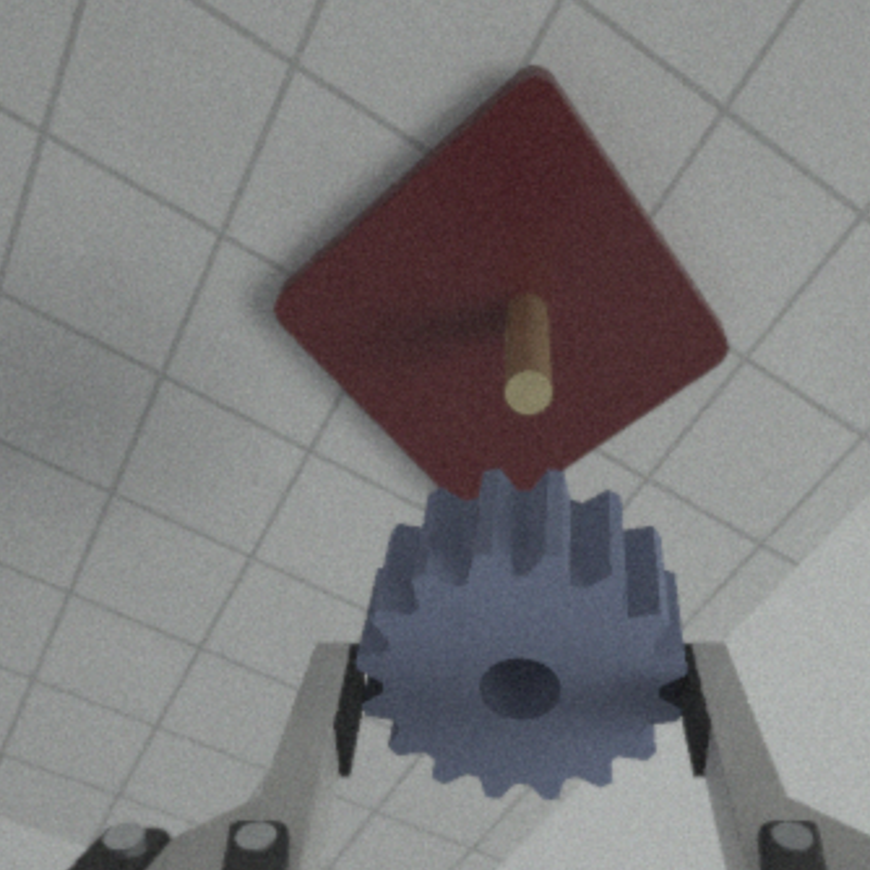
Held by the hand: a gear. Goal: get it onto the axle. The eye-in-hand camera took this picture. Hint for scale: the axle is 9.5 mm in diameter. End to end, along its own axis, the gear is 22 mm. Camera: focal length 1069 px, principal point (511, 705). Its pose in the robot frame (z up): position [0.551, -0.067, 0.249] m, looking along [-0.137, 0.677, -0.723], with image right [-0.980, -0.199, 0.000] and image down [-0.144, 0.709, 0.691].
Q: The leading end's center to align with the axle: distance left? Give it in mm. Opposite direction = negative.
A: -1

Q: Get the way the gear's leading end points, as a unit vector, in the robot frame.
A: [-0.05, 0.00, -1.00]

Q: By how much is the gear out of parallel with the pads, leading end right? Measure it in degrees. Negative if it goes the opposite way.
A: 3

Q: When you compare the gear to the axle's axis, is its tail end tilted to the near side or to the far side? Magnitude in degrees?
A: near side, 1 degree

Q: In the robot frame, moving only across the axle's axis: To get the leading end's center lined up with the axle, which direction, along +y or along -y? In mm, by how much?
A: -y, 3 mm

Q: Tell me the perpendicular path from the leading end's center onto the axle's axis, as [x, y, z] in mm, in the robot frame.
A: [-0.6, -3.3, 0.0]

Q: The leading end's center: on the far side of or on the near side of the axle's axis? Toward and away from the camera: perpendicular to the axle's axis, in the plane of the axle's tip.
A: far side

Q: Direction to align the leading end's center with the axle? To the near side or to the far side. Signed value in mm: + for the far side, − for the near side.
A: -3

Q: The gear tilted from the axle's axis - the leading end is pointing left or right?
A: right
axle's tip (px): (528, 393)
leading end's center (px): (525, 600)
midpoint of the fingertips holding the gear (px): (521, 667)
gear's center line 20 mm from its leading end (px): (520, 681)
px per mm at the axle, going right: 4.9
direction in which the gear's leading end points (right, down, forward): [0.05, -0.68, 0.73]
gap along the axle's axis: 64 mm
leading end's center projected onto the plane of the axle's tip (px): (522, 407)
